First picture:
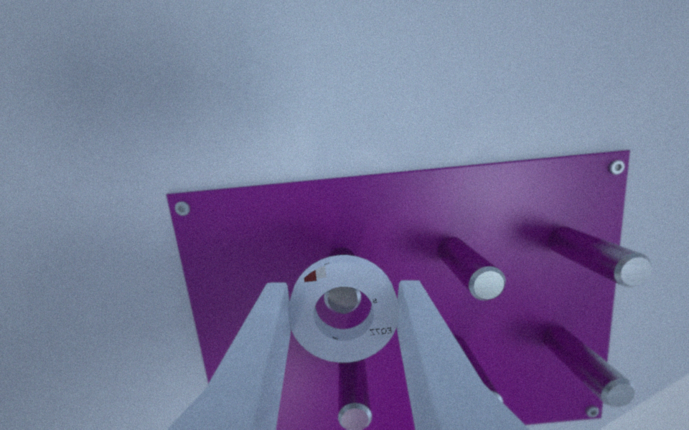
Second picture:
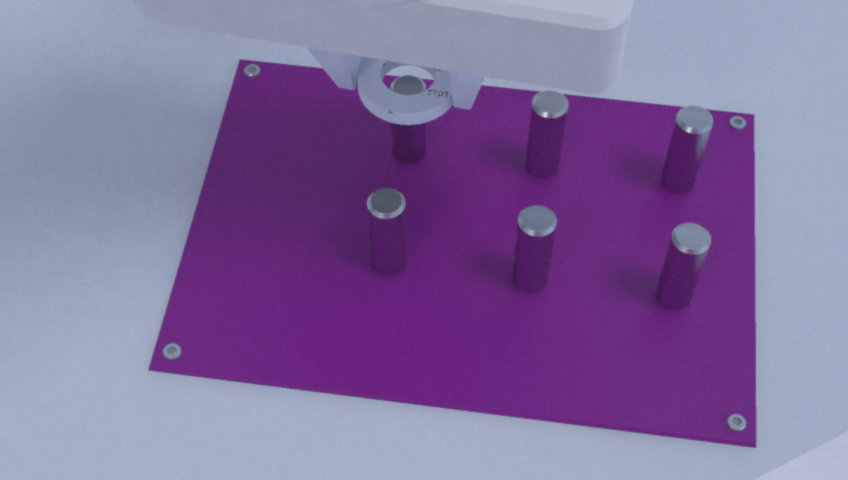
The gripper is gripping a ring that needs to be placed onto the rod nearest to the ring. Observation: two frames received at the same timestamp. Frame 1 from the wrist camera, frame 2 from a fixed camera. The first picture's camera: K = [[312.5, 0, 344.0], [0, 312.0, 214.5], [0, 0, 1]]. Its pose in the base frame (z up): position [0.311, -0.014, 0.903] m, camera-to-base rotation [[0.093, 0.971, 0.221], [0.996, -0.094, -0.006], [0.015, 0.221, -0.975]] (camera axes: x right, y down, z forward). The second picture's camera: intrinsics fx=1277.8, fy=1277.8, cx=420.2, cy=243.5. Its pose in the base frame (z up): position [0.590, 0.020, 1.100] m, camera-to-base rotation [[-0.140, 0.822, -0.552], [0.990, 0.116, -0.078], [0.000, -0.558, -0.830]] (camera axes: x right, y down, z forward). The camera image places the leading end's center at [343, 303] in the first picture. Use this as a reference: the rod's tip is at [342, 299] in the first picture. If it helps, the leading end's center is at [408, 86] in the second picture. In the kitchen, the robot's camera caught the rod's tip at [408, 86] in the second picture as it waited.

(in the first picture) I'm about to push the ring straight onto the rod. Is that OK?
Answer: Yes. It's lined up and straight, so push it straight on.

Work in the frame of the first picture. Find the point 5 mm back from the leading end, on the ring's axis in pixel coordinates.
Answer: [343, 313]

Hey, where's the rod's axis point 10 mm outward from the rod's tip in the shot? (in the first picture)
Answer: [342, 318]

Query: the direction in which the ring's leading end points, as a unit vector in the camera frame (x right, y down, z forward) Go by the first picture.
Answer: [-0.02, -0.22, 0.97]

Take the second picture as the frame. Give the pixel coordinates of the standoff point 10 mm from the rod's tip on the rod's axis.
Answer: [407, 62]

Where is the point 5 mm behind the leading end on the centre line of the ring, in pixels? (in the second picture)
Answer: [408, 74]

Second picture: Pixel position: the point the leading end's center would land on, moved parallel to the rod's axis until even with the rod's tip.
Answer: [408, 88]

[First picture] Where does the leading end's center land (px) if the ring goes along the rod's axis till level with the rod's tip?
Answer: [343, 301]
